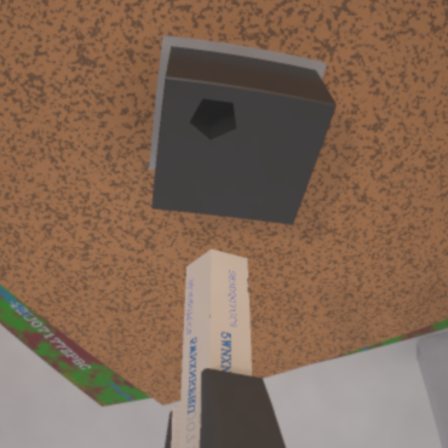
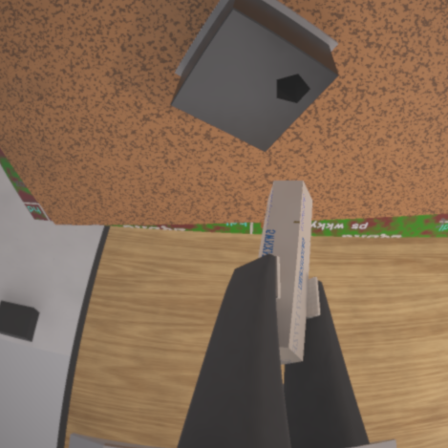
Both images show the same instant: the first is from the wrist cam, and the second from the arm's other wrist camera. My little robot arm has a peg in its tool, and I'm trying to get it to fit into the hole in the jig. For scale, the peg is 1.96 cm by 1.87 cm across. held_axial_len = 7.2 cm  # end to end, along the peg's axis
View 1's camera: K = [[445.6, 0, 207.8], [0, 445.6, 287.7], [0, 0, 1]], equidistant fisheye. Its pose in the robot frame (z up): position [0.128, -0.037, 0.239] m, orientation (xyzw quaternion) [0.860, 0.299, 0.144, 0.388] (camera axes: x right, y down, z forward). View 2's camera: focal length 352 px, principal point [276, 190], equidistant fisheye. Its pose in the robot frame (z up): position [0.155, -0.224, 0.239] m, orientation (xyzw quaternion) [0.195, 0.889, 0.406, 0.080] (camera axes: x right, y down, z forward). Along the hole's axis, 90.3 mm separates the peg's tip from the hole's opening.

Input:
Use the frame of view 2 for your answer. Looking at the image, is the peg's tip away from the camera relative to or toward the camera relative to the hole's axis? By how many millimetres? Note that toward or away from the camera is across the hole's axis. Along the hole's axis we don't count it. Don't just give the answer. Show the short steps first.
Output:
View 2: leading end at [289, 194], hole at [291, 88]
View 1: leading end at [218, 268], hole at [214, 118]
Let g be the gap along the axis, d the offset away from view 2's camera, and s the offset to the right in view 2
s ≈ -5.1 mm
In view 2 it looks 45.0 mm out along the axis: 0.54 g + 0.84 d + 0.02 s = 45.0
In view 1 it looks 47.0 mm out along the axis: 0.46 g - 0.42 d - 0.78 s = 47.0
Solving: g = 89.8 mm, d = -4.1 mm
=> toward, 4.1 mm
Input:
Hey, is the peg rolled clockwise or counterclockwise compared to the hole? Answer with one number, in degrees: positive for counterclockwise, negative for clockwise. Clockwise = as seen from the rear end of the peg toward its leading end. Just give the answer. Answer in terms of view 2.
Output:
-13
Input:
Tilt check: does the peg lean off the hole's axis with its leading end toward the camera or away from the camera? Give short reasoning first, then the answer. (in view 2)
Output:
If it were straight, the peg would be seen about 50° from end-on
It's seen about 44° from end-on
Its rear end leans 50 - 44 = 6° toward the camera, so its leading end points away from the camera
=> away
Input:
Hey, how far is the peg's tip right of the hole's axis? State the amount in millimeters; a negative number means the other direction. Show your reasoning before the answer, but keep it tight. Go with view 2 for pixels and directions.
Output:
Leading end at [289, 194], hole at [291, 88]
Gap along the axis ≈ 90.3 mm
Pushed straight in, it lands at [283, 83]
Its miss has a component of 8.2 px left
Scale that way ≈ 1.6 px/mm
Offset = 8.2 / 1.6 = 5.1 mm
=> -5.1
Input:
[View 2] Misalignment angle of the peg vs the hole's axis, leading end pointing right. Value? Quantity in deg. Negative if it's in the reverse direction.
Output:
6
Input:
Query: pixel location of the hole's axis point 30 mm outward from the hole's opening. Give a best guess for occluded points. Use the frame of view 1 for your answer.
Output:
[216, 151]
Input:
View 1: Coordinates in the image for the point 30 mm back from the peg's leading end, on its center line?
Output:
[218, 354]
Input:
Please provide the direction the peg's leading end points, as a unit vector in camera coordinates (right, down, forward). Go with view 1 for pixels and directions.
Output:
[0.01, -0.84, 0.54]
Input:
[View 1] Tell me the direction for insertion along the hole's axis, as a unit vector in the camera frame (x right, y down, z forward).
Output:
[-0.02, -0.75, 0.66]
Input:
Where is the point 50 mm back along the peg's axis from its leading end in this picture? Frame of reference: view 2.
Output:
[277, 296]
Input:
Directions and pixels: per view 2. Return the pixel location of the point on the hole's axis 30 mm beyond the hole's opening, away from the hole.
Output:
[294, 117]
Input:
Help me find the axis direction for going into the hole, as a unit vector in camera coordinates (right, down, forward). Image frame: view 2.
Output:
[-0.02, -0.75, 0.66]
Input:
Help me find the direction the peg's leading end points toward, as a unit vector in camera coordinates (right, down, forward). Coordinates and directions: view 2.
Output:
[0.11, -0.69, 0.72]
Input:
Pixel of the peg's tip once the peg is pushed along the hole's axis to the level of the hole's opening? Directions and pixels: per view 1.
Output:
[212, 130]
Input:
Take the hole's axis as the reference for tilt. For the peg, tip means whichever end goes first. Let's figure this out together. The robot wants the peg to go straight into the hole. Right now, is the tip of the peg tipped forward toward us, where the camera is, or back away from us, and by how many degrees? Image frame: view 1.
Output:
Forward toward us, 9 degrees.
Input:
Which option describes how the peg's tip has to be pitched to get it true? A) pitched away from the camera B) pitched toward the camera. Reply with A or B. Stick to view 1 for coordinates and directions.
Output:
A
